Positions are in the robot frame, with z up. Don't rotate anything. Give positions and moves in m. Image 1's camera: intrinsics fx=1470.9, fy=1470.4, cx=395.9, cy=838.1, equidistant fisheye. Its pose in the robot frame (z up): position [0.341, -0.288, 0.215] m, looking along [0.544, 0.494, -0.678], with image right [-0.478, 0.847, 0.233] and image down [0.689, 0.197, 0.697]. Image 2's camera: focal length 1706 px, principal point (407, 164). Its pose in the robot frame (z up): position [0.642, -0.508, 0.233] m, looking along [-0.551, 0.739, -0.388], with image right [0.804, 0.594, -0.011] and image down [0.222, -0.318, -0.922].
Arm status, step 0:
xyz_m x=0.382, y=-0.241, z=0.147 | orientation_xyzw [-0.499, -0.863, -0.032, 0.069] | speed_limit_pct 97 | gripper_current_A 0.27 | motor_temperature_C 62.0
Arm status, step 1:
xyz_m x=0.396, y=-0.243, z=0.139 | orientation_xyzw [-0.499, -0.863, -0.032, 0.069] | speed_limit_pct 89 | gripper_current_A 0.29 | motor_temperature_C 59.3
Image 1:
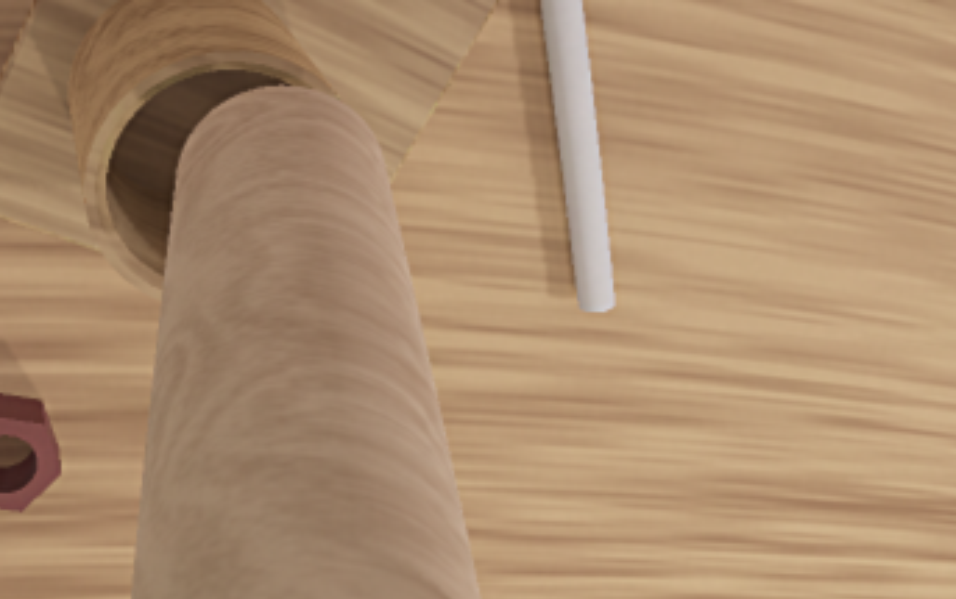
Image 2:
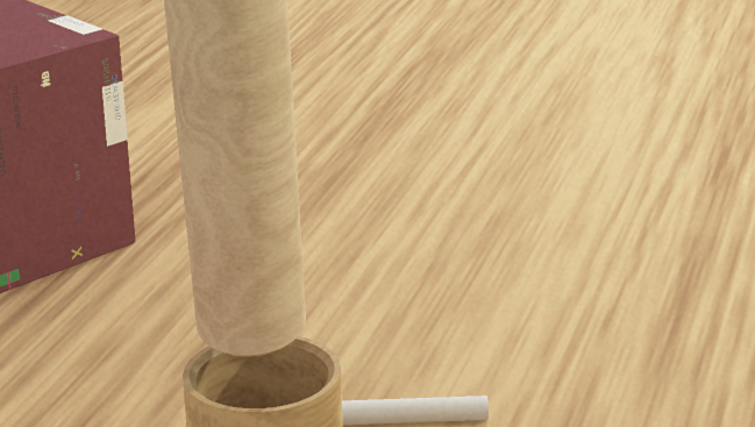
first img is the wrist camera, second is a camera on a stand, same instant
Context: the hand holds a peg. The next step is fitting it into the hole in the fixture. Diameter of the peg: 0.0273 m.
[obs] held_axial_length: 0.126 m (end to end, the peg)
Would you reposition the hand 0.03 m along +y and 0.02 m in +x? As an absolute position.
x=0.416, y=-0.213, z=0.139
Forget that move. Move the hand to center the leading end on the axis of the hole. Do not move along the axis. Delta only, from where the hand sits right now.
x=0.006, y=-0.004, z=0.000
